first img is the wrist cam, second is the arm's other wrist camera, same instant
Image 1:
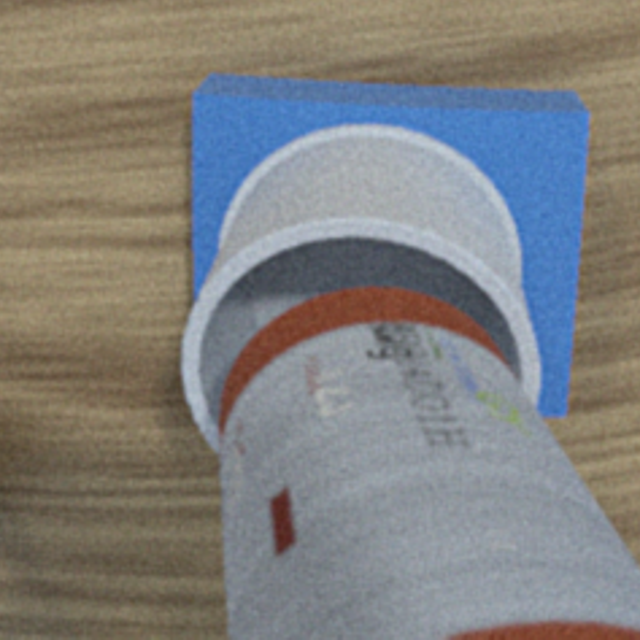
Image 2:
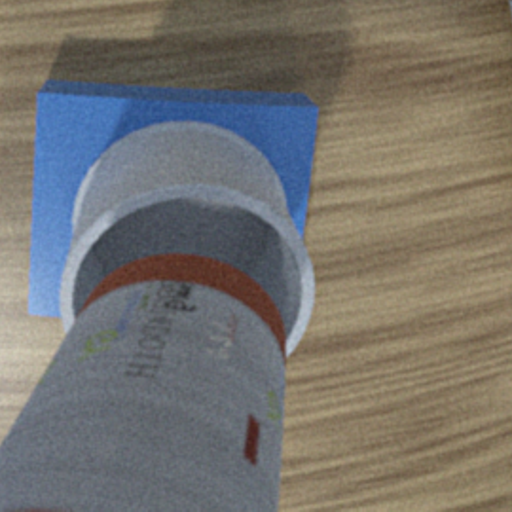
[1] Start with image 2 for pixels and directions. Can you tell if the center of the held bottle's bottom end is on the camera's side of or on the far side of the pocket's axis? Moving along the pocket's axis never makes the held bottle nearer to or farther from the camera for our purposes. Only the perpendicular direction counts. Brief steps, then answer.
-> Image 2: leading end at (181, 340), pocket at (187, 303)
Image 1: leading end at (367, 412), pocket at (359, 382)
Let g be the gap along the axis, d the offset away from image 2's camera, and s the offset to the right in image 2
s ≈ -2.2 mm
In image 2 it looks 8.6 mm out along the axis: 0.48 g + 0.88 d + 0.01 s = 8.6
In image 1 it looks 4.9 mm out along the axis: 0.49 g - 0.85 d + 0.2 s = 4.9
Solving: g = 14.3 mm, d = 2.0 mm
Answer: far side
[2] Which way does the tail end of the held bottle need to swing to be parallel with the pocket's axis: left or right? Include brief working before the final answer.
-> Leading end at (181, 340)
50 mm back along its center line: (137, 484)
If it were straight, that would be at (189, 484)
The difference has a component of 52.2 px left
At about 6.03 px/mm, that's 52.2 / 6.03 = 8.7 mm
Its tail end leans asin(8.7 / 50) = 10° that way, so its leading end points right
Answer: right
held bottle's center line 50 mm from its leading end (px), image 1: (429, 604)
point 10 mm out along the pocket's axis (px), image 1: (357, 410)
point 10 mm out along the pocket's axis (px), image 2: (189, 322)
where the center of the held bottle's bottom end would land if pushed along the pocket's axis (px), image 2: (179, 311)
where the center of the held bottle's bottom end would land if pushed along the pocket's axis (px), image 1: (370, 371)
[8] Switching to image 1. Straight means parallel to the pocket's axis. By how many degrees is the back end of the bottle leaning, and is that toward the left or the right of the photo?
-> 10°, toward the right.
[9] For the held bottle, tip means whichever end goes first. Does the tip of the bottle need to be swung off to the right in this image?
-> Yes.
